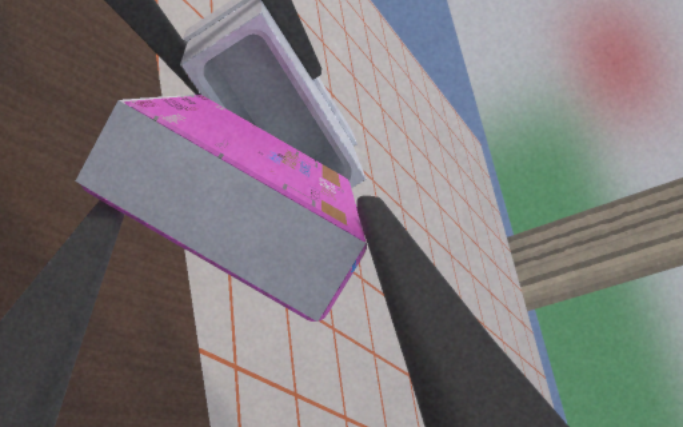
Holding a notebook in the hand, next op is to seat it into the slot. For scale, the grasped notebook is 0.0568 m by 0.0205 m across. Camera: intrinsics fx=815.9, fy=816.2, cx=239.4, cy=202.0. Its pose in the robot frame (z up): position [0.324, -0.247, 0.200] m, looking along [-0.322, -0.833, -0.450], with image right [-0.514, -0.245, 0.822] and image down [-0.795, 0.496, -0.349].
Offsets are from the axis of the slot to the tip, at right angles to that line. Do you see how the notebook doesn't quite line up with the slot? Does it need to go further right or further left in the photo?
It needs to go further right.
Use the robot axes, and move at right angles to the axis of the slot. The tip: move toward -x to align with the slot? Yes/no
no
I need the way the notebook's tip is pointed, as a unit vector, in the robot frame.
[-0.26, -0.92, -0.31]
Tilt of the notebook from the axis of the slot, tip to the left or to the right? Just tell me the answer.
right
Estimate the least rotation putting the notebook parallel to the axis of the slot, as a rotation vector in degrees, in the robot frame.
[-2, -4, 14]
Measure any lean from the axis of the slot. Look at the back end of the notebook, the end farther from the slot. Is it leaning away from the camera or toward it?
Toward it
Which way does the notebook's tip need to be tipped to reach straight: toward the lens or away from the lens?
Toward the lens, by 14°.
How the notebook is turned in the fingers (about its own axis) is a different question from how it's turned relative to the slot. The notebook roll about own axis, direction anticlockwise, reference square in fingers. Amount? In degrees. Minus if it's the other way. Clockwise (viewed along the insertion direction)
-29
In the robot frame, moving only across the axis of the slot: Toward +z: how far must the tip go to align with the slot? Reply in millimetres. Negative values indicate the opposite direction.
8.5
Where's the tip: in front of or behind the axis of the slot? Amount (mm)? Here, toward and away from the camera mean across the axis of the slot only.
behind, 6.6 mm
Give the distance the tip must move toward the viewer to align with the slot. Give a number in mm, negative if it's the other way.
6.6
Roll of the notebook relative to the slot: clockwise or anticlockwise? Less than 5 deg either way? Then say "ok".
anticlockwise
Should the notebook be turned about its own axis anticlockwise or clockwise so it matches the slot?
clockwise
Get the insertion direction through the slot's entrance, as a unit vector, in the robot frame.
[0.00, -0.96, -0.28]
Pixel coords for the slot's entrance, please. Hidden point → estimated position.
[275, 124]
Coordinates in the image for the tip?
[258, 165]
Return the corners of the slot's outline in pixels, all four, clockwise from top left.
[197, 68], [257, 30], [350, 176], [292, 210]
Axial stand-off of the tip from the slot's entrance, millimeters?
20.7 mm
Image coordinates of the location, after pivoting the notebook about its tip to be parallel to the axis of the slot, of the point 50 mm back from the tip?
[262, 230]
